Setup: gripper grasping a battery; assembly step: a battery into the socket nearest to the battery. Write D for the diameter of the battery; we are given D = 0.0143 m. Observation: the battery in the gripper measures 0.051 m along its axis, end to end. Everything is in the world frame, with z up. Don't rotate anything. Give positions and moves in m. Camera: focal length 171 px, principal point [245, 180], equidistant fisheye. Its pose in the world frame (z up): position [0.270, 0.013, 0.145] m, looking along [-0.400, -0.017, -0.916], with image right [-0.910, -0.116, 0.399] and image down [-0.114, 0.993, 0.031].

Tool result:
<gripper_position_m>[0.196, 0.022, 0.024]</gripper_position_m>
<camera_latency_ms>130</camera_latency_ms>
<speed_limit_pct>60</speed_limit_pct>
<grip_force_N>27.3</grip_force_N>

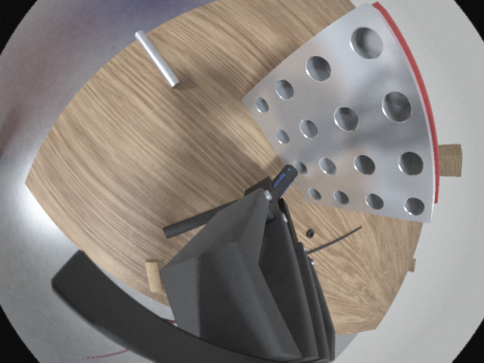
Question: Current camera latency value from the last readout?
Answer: 130 ms
